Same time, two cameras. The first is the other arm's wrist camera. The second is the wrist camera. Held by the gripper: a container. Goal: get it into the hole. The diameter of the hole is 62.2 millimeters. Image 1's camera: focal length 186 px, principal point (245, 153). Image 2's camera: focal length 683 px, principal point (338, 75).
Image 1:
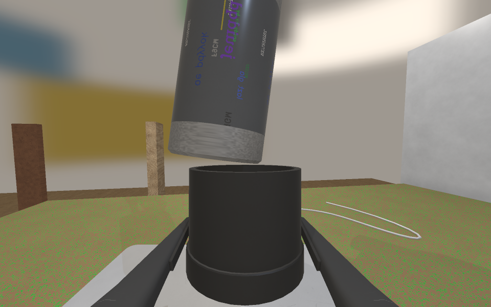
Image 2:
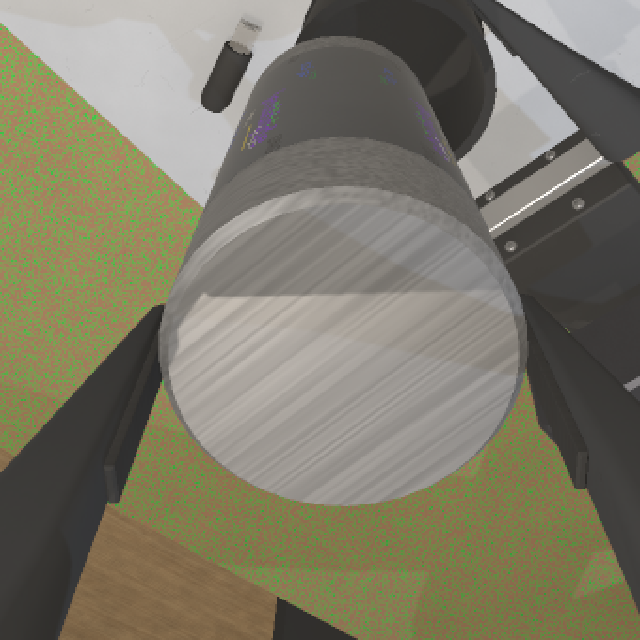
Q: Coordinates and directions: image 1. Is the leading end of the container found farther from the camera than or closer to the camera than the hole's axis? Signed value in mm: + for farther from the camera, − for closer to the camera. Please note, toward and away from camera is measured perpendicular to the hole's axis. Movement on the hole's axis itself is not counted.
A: 4.6

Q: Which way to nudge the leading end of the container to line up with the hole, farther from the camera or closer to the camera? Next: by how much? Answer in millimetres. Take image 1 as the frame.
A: Closer, 4.6 mm

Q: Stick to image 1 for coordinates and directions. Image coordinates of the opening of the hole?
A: (245, 167)

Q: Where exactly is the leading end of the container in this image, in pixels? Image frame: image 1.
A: (216, 157)

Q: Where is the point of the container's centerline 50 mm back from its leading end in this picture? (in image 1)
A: (225, 83)

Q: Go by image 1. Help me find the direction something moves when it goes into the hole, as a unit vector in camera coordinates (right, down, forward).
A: [0.00, 1.00, -0.01]

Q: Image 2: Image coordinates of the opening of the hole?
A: (389, 90)

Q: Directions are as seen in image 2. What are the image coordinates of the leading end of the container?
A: (337, 124)

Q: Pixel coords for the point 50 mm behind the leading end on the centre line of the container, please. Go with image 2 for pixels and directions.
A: (339, 187)

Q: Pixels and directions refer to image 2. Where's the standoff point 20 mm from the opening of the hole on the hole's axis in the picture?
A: (388, 113)

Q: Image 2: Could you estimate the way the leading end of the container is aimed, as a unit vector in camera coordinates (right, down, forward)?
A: [-0.01, -0.26, 0.97]

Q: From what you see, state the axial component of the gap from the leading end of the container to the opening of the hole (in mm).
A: 6.1 mm

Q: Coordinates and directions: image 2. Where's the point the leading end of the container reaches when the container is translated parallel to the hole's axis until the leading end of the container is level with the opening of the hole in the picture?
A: (339, 116)

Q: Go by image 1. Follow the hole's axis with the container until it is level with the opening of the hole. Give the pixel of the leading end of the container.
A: (216, 167)
